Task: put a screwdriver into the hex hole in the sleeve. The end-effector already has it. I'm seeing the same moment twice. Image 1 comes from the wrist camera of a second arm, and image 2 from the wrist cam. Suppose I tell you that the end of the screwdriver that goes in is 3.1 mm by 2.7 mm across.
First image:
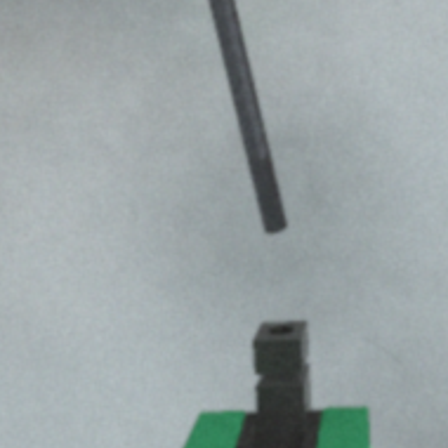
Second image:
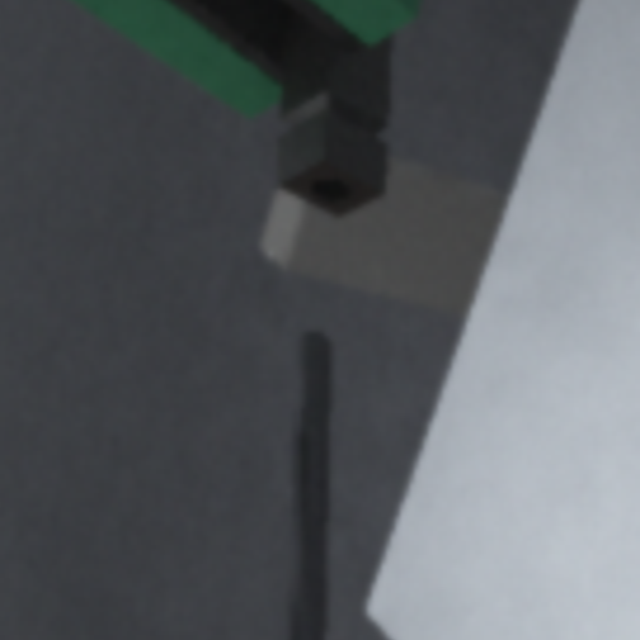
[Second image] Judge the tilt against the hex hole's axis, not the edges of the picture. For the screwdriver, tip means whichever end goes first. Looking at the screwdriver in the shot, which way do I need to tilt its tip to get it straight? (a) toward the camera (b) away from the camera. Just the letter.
a
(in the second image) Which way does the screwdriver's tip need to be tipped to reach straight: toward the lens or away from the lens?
Toward the lens, by 11°.
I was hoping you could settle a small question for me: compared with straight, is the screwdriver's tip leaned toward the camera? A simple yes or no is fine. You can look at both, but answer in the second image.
No
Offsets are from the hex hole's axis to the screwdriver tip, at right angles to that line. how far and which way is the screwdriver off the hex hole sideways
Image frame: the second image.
1 mm left
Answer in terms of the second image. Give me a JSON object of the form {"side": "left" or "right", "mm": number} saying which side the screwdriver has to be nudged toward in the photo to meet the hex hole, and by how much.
{"side": "right", "mm": 1}
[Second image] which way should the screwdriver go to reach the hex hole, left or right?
right
